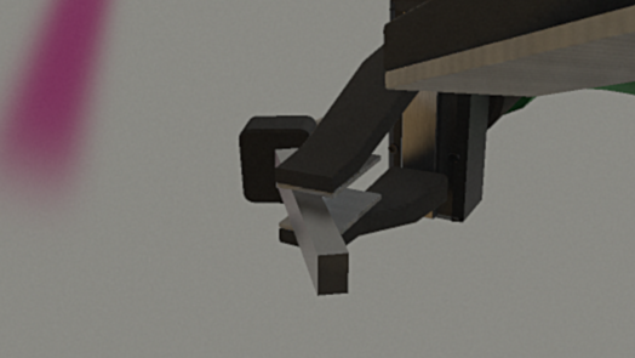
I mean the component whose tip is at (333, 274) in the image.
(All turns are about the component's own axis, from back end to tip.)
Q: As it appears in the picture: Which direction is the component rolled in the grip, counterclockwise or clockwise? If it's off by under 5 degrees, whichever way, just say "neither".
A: neither
